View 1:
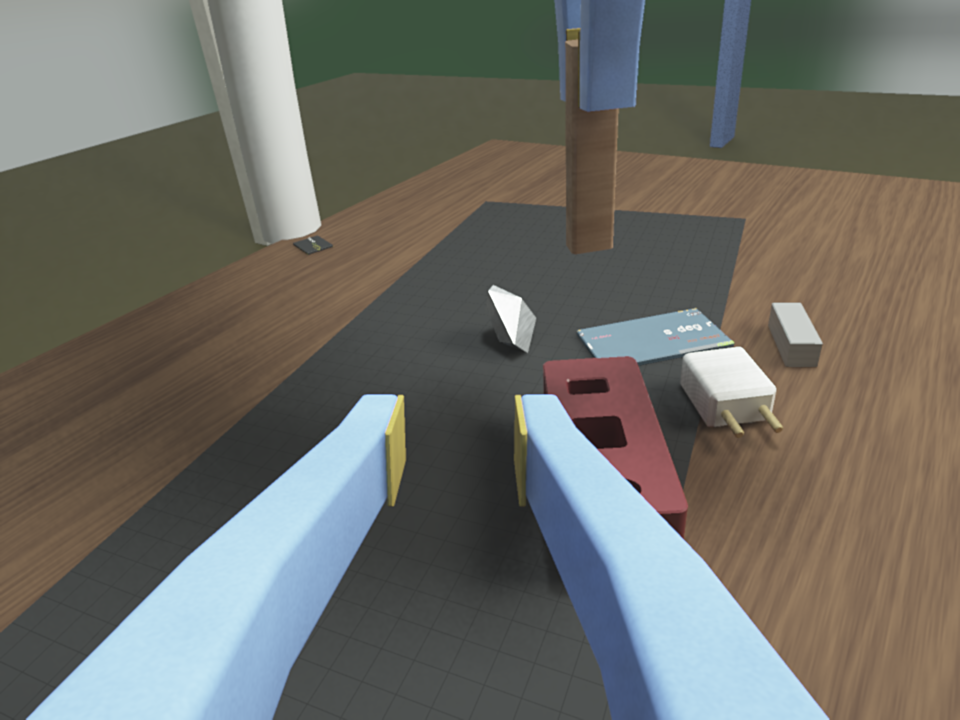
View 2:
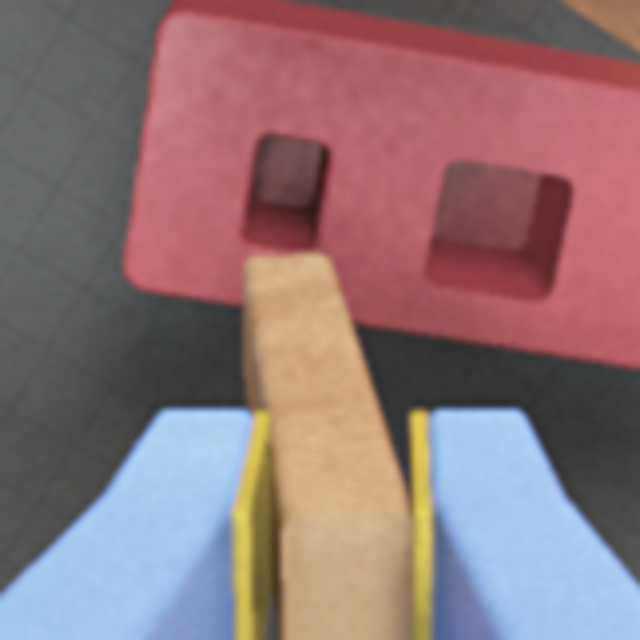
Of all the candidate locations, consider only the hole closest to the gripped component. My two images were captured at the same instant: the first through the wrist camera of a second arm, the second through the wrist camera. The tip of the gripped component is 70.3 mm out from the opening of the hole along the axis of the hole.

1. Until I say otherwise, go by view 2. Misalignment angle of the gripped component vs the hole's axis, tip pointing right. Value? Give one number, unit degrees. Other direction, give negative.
-4

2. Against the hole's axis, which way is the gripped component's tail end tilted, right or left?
Right

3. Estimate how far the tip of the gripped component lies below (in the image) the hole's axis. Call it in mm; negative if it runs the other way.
0.0

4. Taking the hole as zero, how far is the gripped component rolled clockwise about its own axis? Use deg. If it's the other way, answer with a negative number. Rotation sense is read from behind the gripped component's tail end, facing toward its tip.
-10

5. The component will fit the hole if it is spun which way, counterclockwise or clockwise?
clockwise

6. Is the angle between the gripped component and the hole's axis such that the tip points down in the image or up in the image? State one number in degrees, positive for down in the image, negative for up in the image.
-1
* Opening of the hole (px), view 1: (587, 385)
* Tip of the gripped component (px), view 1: (589, 245)
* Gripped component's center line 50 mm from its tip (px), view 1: (591, 123)
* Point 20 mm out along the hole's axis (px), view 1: (587, 349)
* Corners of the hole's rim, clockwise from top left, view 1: (566, 379), (605, 377), (609, 391), (569, 394)
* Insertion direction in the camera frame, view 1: [0.08, 0.84, 0.53]
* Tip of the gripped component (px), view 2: (288, 324)
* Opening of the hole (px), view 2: (286, 196)
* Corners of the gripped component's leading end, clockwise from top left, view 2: (242, 257), (332, 254), (333, 388), (245, 392)
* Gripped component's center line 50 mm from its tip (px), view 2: (322, 480)
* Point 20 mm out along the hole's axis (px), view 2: (286, 226)
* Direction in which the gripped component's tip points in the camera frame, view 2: [-0.12, -0.29, 0.95]
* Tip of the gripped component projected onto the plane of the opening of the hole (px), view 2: (287, 196)
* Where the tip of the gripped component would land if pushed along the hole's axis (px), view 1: (587, 385)

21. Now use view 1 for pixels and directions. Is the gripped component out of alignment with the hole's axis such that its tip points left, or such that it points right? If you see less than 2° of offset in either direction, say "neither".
neither

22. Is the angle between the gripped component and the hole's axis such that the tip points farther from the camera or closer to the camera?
Farther

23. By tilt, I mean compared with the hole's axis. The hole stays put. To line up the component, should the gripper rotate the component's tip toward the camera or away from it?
Rotate the tip 4° toward the camera.
